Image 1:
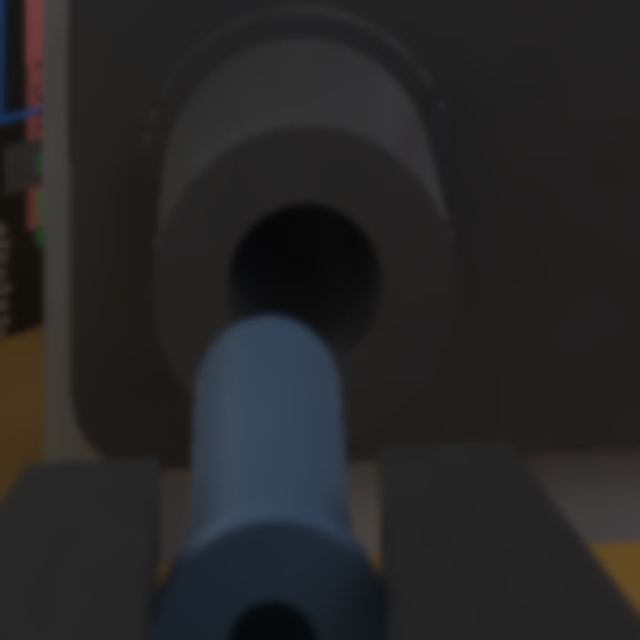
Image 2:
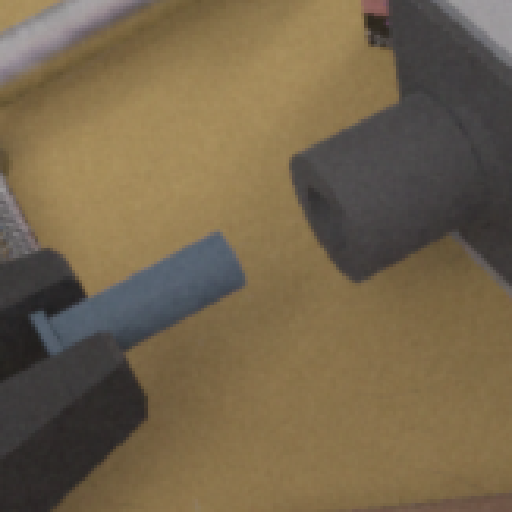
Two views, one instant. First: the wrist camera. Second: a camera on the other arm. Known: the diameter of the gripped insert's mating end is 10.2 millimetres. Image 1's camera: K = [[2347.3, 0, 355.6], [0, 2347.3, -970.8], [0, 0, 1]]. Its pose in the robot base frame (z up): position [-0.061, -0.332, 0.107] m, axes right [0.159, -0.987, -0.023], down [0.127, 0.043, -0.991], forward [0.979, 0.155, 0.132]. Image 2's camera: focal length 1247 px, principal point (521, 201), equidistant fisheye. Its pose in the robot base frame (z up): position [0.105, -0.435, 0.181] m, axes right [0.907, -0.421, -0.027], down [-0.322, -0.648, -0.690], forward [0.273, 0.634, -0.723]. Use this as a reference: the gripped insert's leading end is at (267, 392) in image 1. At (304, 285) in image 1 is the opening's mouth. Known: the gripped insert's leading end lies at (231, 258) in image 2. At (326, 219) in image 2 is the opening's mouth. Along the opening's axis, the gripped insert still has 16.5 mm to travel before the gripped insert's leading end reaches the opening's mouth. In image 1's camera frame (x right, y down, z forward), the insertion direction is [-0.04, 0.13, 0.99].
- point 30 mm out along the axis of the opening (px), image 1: (315, 467)
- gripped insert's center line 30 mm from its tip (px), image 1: (271, 620)
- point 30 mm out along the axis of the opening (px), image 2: (165, 305)
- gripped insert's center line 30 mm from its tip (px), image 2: (68, 345)
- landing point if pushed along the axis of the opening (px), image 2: (317, 212)
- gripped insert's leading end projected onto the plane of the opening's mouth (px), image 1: (266, 299)
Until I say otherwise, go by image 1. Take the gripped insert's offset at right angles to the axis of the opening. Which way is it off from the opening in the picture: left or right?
Left
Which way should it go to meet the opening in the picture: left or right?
Right
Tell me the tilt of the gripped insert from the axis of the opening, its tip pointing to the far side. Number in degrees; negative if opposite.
0
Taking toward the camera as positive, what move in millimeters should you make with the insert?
0.8 mm
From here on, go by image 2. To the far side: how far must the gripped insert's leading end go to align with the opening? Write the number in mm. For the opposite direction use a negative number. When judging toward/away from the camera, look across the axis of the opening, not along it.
-2.7
